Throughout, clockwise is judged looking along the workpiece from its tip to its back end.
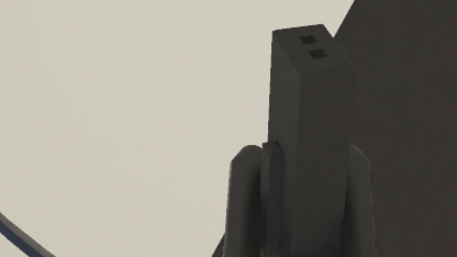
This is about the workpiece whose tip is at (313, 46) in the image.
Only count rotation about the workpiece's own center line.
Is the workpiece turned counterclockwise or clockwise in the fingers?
counterclockwise

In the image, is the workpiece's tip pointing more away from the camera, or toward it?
toward
